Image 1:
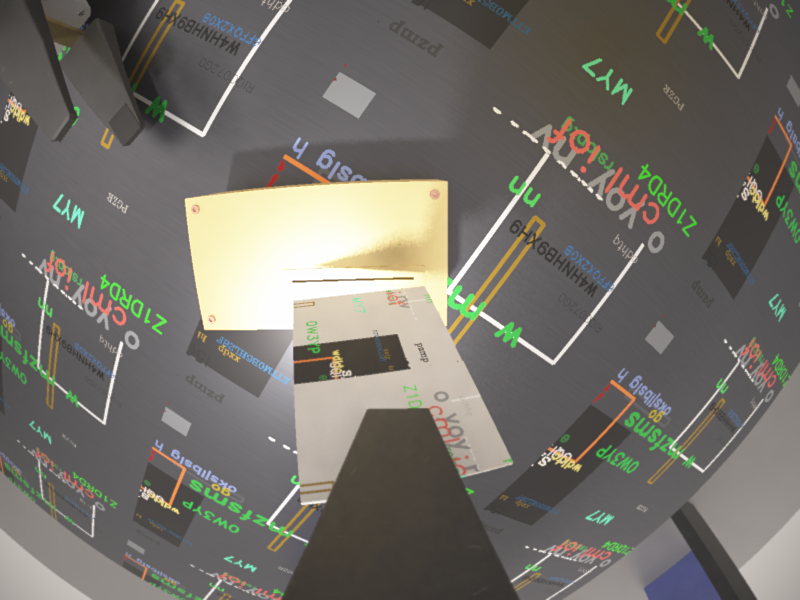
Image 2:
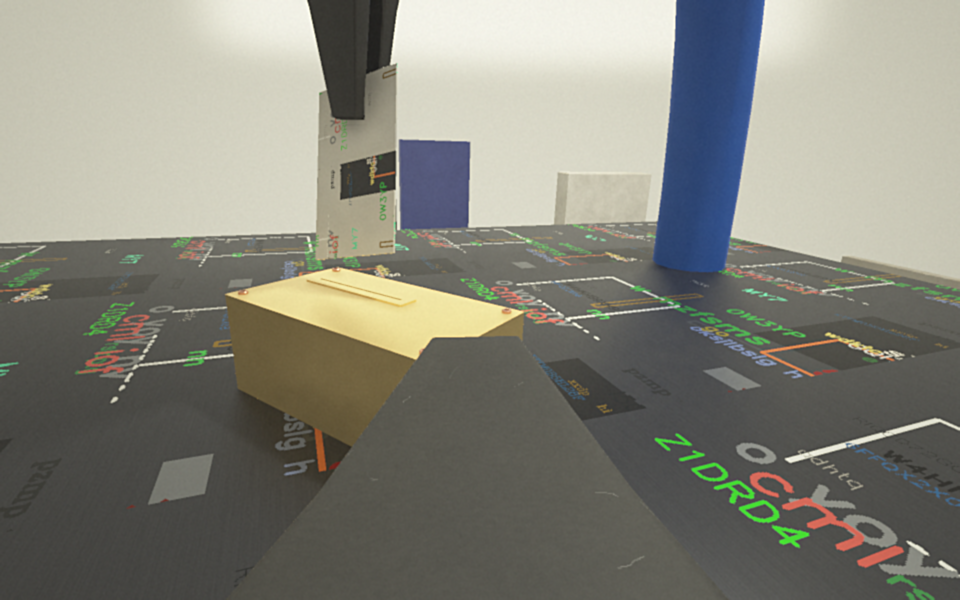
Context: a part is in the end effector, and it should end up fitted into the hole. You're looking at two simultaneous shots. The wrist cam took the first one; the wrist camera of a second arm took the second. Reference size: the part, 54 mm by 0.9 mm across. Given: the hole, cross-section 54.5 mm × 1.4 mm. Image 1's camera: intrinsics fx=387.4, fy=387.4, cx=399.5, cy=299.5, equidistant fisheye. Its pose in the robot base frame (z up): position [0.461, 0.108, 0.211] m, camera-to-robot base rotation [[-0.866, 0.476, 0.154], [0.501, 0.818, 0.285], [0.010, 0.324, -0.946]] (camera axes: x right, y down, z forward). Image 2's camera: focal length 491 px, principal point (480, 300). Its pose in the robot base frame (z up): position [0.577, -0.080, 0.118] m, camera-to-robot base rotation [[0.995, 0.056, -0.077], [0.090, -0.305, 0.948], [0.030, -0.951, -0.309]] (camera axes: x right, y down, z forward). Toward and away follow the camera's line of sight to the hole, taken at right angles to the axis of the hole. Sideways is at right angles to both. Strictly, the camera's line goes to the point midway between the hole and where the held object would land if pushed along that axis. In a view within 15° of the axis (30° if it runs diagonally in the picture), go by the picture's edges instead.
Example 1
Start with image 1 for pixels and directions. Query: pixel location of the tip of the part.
(359, 293)

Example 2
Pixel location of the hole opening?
(351, 279)

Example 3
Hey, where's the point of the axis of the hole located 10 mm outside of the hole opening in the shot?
(349, 286)

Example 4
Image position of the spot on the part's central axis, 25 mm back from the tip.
(369, 332)

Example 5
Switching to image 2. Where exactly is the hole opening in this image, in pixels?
(358, 288)

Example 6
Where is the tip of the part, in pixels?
(352, 256)

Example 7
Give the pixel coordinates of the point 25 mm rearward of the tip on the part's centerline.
(353, 204)

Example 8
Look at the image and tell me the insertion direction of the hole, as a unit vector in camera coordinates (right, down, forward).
[-0.03, 0.95, 0.31]

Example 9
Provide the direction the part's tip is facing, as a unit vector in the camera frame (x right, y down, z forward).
[-0.01, 1.00, -0.04]

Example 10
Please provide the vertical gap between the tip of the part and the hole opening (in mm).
15

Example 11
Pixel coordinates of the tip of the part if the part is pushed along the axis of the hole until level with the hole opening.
(354, 286)

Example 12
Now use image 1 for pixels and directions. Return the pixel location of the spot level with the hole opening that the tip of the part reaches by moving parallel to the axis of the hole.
(362, 283)

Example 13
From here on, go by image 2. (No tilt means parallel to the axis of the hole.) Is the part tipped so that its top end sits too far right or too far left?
right

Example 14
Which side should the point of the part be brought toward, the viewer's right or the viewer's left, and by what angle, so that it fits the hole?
The viewer's right, 4°

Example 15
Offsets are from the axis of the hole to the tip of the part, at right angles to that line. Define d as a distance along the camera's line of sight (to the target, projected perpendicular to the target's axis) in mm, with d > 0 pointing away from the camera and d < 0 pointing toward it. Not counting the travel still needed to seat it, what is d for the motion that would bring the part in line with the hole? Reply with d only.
-5

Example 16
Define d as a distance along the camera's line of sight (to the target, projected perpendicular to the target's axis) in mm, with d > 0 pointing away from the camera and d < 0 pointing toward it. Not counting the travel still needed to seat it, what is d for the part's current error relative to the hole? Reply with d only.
5

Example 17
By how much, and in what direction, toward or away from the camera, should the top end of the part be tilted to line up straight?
20° toward the camera
